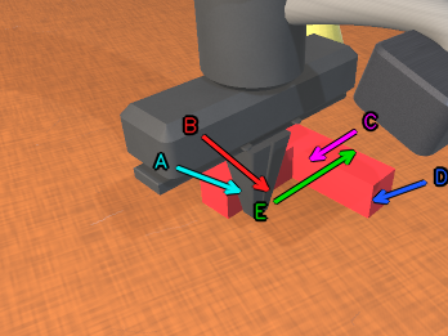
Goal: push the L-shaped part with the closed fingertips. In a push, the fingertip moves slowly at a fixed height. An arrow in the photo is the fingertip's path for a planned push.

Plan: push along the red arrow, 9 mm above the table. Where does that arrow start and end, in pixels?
From [203, 137] to [266, 188]

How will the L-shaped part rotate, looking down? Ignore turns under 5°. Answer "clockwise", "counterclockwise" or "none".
counterclockwise
